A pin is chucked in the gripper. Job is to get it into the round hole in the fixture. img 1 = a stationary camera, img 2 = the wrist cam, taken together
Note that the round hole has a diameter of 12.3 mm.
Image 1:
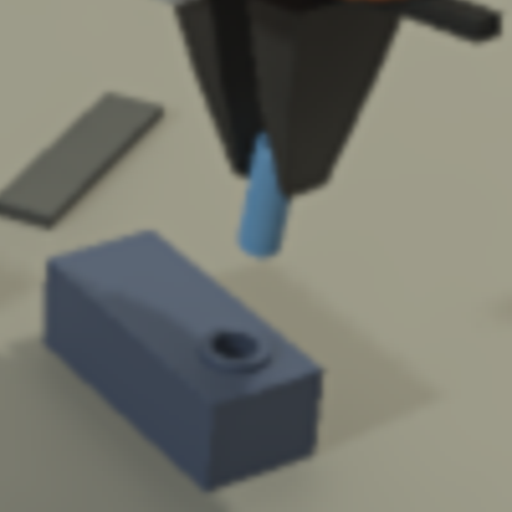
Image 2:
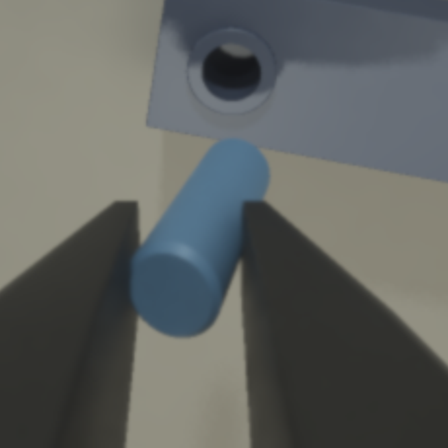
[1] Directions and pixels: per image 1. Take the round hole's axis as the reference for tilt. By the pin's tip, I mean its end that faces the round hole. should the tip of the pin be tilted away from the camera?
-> no

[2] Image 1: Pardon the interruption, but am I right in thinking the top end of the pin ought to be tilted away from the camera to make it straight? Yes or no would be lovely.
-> Yes

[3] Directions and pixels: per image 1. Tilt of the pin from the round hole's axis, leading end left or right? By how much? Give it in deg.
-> left, 5 degrees

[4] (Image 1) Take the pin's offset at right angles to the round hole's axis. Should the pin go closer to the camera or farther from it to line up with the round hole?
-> Closer

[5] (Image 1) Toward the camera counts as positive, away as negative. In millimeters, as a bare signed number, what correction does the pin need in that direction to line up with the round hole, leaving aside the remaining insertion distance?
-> 6.9

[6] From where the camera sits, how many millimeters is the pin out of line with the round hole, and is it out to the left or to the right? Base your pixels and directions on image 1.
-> 3.6 mm, to the right

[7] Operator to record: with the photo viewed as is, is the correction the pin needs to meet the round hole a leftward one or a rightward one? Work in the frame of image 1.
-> Leftward
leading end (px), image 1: (258,245)
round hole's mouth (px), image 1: (235,345)
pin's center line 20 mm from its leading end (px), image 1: (271,184)
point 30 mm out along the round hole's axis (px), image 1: (244,243)
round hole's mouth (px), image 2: (231,73)
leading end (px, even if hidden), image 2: (237,169)
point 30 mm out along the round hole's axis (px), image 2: (223,137)
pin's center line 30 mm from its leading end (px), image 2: (179,277)
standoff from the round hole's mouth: 25.8 mm
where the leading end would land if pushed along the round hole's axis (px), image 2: (241,107)
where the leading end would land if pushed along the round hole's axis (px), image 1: (250,332)
